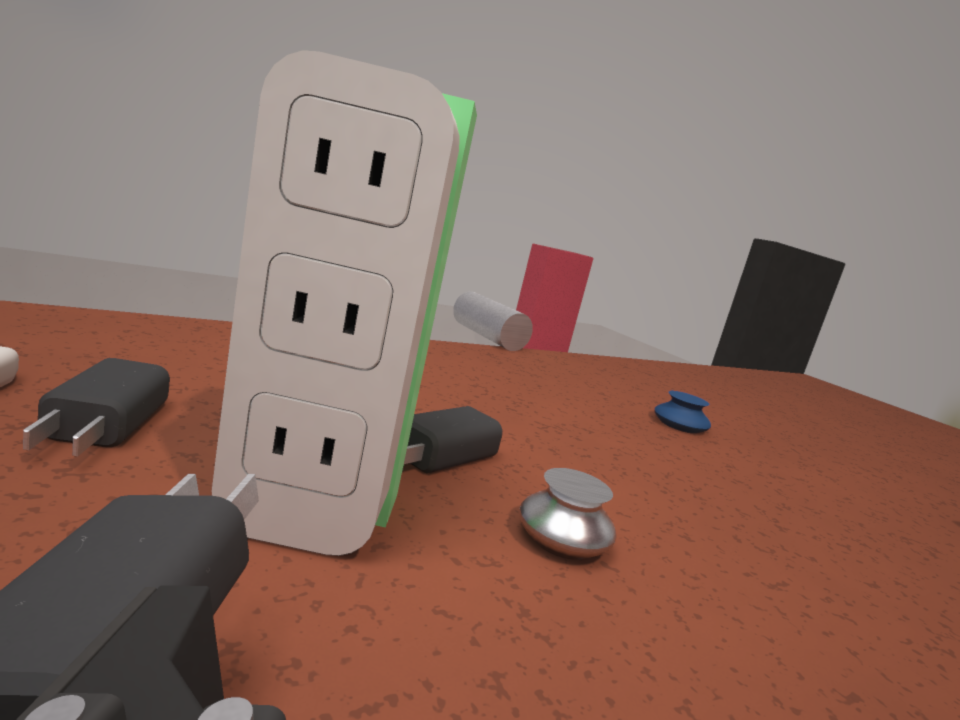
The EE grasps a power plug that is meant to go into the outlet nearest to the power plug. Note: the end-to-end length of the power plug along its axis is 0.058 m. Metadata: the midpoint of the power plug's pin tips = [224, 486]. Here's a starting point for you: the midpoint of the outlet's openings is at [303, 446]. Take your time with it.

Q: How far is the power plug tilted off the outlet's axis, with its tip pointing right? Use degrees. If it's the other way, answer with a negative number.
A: 0.2
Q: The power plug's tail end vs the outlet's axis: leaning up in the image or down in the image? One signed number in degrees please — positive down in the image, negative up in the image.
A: 2.6
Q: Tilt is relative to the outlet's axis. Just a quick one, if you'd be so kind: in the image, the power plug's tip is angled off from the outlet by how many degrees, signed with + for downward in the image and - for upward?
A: -2.6°
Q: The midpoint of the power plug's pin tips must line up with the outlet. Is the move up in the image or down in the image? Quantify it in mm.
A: Down, 2.3 mm
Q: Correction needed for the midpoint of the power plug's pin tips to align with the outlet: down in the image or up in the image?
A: Down
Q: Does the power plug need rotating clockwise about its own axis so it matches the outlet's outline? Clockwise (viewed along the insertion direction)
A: Yes
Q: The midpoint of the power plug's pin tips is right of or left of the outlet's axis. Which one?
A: Left
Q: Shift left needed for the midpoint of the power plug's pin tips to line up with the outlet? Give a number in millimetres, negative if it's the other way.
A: -7.5
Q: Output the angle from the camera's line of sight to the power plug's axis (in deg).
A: 37.9°
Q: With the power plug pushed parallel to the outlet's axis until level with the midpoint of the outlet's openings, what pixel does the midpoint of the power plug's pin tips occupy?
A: [274, 437]
